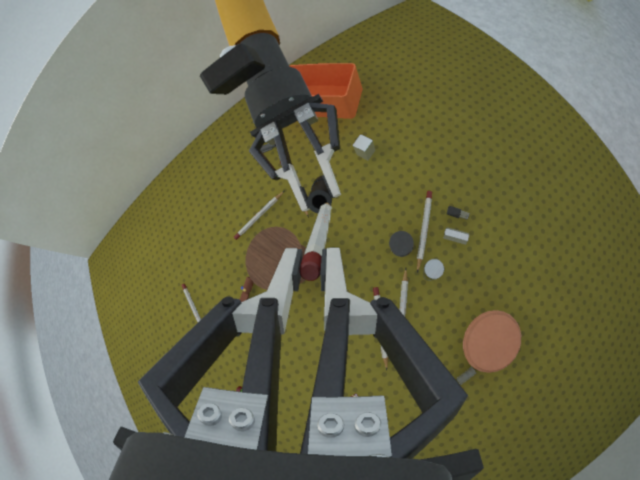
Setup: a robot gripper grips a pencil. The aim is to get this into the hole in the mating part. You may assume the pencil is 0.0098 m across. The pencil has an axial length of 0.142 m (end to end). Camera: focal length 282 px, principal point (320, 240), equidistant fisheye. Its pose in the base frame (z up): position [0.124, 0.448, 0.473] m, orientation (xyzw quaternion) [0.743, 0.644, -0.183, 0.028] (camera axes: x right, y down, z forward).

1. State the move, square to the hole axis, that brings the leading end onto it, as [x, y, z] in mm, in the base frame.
[-0.2, -8.6, 1.1]
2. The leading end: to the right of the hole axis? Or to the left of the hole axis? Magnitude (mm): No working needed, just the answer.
Right, 7.9 mm
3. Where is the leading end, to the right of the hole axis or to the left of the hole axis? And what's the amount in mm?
Right, 7.9 mm
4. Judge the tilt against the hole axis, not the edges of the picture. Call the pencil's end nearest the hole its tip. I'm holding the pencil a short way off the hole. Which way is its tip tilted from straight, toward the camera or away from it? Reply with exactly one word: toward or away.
away
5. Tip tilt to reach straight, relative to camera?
5.6° toward the camera.
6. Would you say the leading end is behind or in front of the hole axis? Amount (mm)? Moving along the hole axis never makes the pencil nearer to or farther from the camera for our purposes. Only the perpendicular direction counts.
In front, 3.7 mm
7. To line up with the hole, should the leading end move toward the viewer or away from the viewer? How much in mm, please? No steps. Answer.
Away, 3.7 mm
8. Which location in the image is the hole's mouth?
(319, 202)
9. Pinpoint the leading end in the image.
(327, 203)
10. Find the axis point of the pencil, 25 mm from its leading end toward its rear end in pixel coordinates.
(326, 209)
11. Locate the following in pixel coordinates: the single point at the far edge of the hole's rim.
(317, 208)
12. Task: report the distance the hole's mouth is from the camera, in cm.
26.9 cm
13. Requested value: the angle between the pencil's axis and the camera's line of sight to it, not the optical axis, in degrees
12.8 deg
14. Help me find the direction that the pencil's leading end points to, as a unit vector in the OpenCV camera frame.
[0.08, -0.34, 0.94]
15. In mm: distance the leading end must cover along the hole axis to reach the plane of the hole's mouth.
Can't tell exactly from this far: about 3 to 31 mm. A closer look would help.
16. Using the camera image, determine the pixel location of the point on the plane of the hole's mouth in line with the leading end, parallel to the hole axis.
(328, 200)
